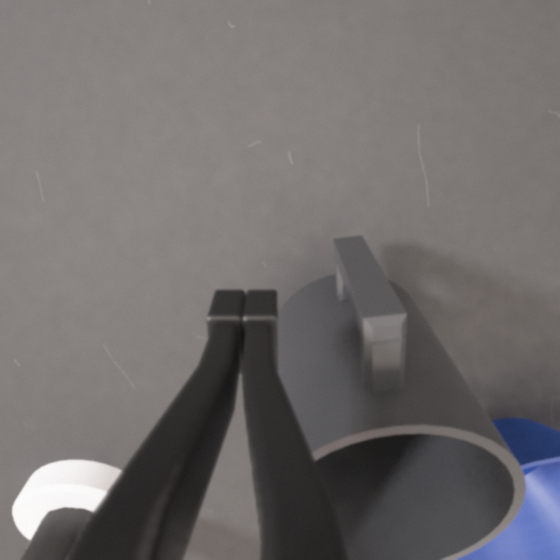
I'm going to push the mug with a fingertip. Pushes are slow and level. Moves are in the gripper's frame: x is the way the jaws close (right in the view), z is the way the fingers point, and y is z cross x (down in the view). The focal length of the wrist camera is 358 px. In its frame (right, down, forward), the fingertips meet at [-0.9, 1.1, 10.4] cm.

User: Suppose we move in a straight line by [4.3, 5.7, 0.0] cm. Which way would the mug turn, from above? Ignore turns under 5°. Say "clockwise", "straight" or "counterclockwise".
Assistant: straight

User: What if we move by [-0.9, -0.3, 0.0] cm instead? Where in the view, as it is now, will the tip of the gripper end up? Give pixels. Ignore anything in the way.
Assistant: [215, 306]

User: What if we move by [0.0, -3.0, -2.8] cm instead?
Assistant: [229, 267]

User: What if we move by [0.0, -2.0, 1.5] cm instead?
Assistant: [248, 232]

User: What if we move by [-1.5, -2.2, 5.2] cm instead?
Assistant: [216, 194]

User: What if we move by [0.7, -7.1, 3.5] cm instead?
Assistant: [272, 38]

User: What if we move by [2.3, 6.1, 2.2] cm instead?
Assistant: [310, 406]

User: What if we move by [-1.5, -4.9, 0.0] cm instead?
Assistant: [173, 135]

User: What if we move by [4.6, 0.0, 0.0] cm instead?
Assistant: [405, 315]
